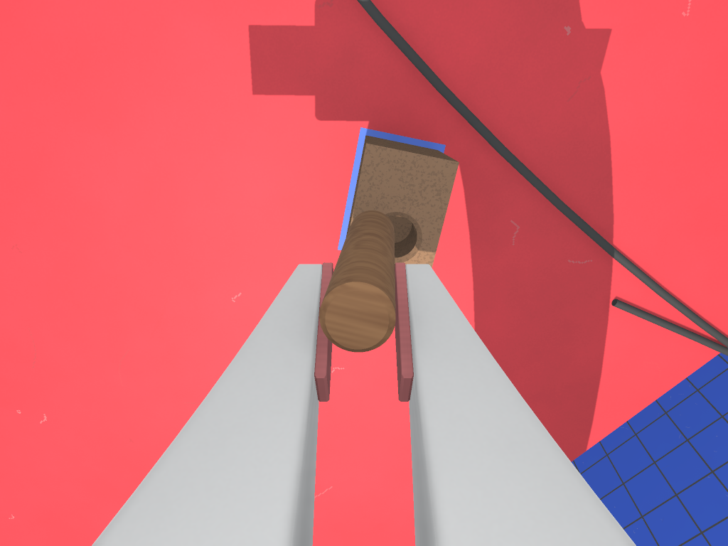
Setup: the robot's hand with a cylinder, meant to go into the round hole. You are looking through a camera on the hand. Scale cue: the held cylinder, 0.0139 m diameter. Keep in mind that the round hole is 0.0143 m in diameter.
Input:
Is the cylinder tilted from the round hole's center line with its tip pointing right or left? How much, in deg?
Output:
3 degrees right
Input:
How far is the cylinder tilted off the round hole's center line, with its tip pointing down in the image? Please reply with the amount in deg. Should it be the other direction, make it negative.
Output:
0
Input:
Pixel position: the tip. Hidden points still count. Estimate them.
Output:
(372, 231)
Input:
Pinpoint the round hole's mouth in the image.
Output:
(395, 238)
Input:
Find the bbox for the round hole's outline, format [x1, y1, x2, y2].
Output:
[373, 216, 417, 259]
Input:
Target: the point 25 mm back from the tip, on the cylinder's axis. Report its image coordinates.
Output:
(368, 253)
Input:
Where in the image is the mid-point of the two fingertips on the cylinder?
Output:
(364, 276)
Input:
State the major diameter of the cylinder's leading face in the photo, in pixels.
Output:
37
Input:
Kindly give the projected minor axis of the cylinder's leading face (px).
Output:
35
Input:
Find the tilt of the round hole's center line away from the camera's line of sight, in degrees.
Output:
15
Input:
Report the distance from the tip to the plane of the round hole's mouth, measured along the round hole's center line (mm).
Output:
5
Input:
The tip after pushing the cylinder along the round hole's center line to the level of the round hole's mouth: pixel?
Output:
(371, 227)
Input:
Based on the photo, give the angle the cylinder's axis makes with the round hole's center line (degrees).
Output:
3
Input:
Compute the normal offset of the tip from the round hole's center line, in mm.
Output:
9
